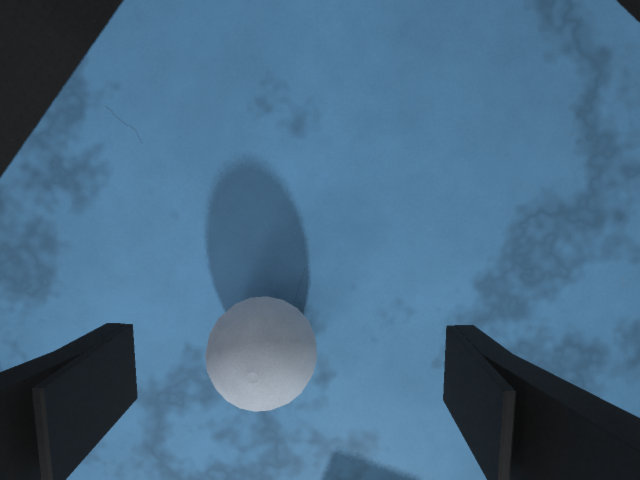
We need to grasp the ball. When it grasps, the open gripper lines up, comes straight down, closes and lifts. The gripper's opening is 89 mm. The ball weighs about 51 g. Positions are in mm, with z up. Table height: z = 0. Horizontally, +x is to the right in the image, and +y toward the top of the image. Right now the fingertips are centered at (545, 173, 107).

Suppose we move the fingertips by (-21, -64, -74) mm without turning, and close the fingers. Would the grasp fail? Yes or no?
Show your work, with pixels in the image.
Open fingertips: (171, 418) and (350, 420)
Their height above the table: 33 mm
Way in: clear.
The fingers overlap it by 11 mm from their tips.
They meet a corner or a slope.
That's too steep for friction to hold.
Answer: Yes
